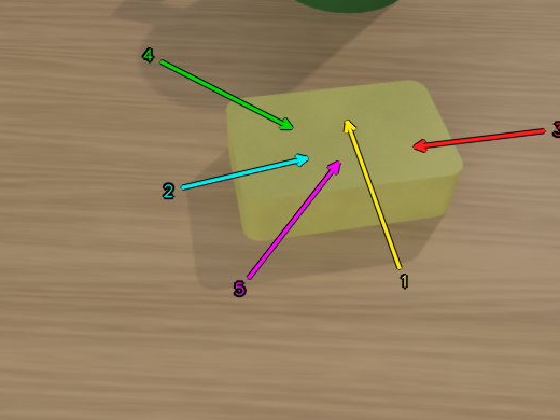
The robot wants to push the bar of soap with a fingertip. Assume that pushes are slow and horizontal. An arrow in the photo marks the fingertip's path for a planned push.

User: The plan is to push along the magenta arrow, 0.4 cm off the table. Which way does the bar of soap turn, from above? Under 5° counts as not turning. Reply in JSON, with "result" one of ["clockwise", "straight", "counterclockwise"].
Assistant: {"result": "clockwise"}
